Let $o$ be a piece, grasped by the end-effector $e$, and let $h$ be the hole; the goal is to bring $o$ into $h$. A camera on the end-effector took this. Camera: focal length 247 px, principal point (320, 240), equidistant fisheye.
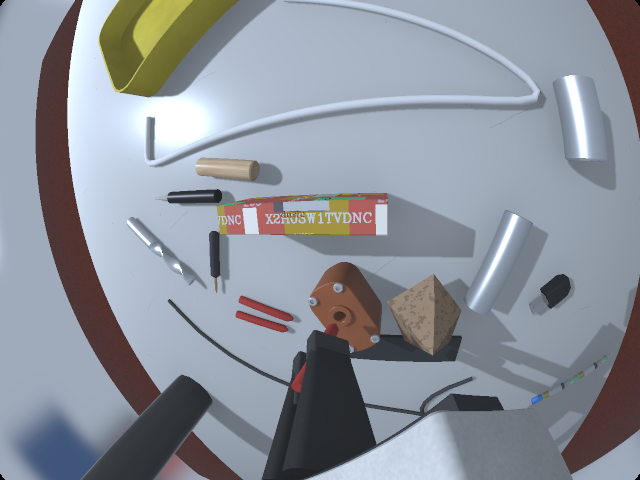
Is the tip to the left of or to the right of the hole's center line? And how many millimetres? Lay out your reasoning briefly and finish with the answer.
Tip at (335, 325), hole at (340, 317)
Gap along the axis ≈ 9.6 mm
Pushed straight in, it lands at (338, 316)
Its miss has a component of 1.8 px to the left
Scale that way ≈ 1.62 px/mm
Offset = 1.8 / 1.62 = 1.1 mm
Answer: Left, 1.1 mm
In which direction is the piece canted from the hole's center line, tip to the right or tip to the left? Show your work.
Tip at (335, 325)
50 mm back along its center line: (299, 387)
If it were straight, that would be at (310, 388)
The difference has a component of 11.0 px to the left
At about 2.35 px/mm, that's 11.0 / 2.35 = 4.7 mm
Its rear end leans asin(4.7 / 50) = 5° that way, so its tip points to the right
Answer: Right
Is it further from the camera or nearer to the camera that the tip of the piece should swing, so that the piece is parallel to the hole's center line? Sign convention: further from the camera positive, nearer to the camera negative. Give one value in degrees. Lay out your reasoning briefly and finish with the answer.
If it were straight, the piece would be seen about 37° from end-on
It's seen about 40° from end-on
Its rear end leans 40 - 37 = 3° further from the camera, so its tip points nearer to the camera
Answer: 3
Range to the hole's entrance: 15.4 cm
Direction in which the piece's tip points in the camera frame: [0.35, -0.28, 0.89]
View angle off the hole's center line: 35 degrees
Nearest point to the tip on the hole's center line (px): (336, 325)
